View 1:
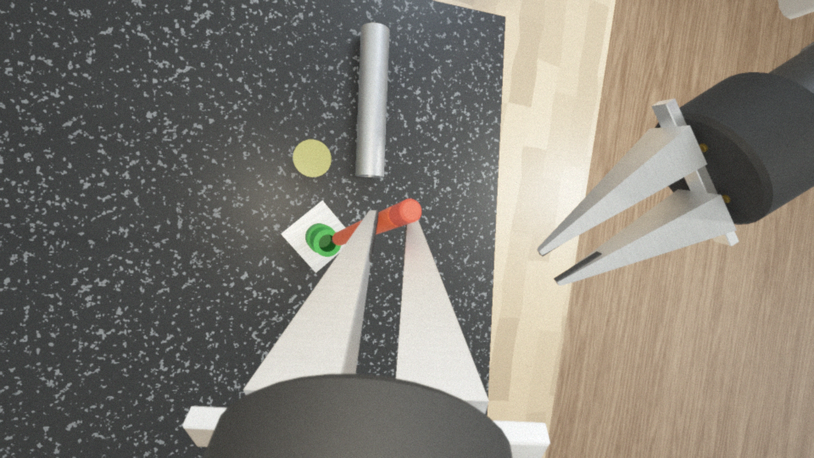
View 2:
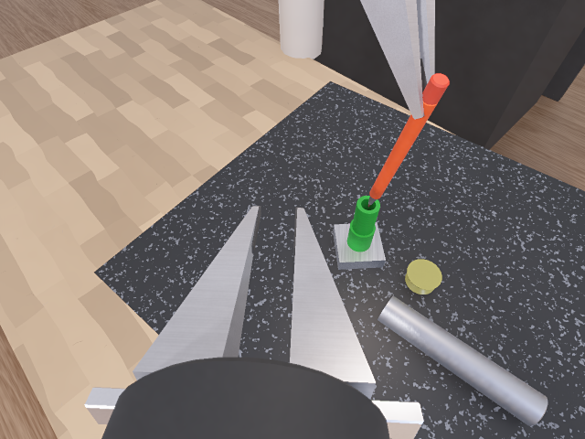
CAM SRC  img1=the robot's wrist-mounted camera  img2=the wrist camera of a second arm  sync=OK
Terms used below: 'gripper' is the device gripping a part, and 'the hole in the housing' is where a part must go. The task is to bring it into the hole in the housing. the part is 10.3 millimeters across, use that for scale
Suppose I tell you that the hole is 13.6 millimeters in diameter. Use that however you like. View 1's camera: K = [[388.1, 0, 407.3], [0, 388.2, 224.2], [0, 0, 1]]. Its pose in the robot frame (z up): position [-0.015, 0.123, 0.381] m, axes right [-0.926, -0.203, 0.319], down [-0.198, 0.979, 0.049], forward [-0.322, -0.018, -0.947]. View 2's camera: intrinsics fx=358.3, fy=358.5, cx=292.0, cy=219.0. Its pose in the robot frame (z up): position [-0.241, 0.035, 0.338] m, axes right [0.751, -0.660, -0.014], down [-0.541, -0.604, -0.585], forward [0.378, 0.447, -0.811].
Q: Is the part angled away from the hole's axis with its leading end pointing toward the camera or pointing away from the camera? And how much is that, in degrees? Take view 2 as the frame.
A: Away, 8 degrees
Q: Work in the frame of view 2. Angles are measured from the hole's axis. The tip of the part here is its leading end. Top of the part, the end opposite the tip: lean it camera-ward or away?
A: Away
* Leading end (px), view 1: [332, 241]
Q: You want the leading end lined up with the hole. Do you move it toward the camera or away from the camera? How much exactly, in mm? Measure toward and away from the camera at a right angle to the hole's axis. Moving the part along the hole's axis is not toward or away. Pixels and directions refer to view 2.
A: Away, 4 mm
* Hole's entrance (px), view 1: [327, 243]
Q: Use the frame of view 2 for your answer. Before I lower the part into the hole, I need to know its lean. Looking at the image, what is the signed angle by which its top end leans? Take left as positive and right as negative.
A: -8°
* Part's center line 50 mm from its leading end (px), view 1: [349, 234]
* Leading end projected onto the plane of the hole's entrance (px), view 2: [368, 207]
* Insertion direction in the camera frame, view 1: [-0.32, -0.05, 0.95]
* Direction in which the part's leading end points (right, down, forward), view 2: [-0.07, 0.43, 0.90]
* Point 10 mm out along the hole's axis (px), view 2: [370, 197]
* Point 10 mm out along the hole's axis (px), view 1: [329, 244]
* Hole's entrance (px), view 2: [368, 204]
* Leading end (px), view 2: [368, 206]
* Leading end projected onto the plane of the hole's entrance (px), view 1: [332, 241]
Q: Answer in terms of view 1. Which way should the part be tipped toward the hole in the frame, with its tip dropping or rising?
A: rising
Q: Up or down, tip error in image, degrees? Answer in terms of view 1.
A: Down 10°
